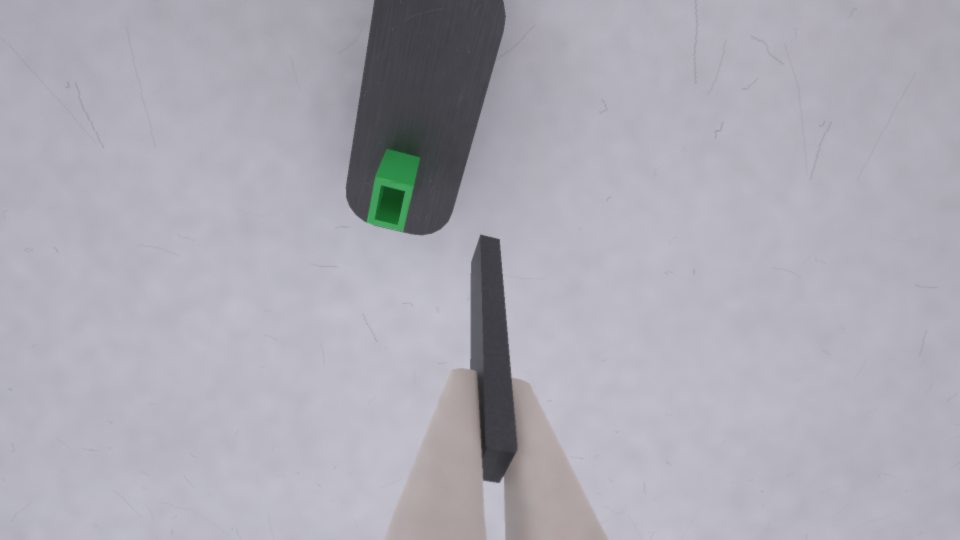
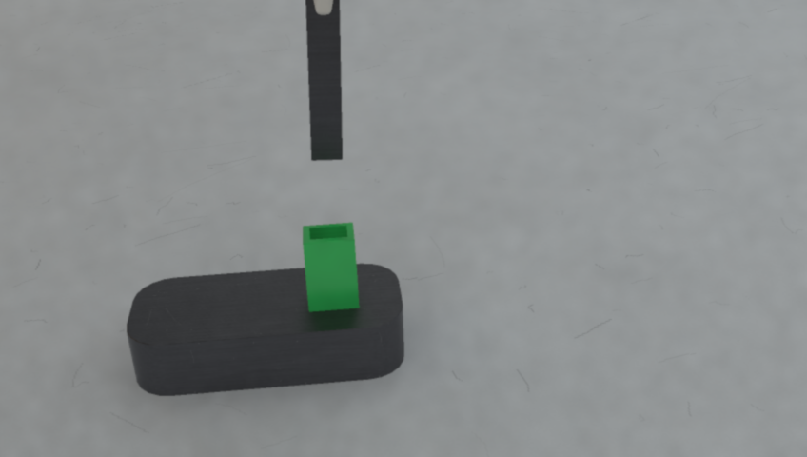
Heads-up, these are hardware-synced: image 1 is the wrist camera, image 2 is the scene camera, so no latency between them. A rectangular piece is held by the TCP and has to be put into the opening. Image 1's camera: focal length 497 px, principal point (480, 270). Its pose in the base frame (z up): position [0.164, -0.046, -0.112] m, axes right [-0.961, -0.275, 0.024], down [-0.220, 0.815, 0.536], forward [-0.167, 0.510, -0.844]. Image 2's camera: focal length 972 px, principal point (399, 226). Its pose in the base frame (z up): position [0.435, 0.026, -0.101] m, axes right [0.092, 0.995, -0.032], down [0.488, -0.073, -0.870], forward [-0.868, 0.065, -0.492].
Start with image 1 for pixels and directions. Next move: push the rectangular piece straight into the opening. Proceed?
Not yet. Swing the rectangular piece's back end 2° to the near side, pivoting on its tip. Shift the rectangular piece 2.99 cm left and 0.53 cm to the near side. Then guide it straight in.

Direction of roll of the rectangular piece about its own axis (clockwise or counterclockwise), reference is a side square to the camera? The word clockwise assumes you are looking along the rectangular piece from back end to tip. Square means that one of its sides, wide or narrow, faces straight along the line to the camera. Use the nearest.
Clockwise
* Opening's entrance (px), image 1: (389, 205)
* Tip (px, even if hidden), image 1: (485, 250)
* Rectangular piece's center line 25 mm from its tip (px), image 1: (487, 303)
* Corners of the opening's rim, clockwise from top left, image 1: (380, 185), (405, 191), (397, 225), (374, 219)
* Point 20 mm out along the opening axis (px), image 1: (380, 236)
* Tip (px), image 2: (326, 157)
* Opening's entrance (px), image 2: (328, 232)
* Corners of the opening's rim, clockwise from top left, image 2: (309, 228), (346, 225), (347, 236), (309, 239)
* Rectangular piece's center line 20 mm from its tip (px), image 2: (325, 101)
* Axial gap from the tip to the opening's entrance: 1.16 cm
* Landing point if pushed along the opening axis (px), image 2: (329, 188)
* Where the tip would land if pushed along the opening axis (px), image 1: (483, 231)
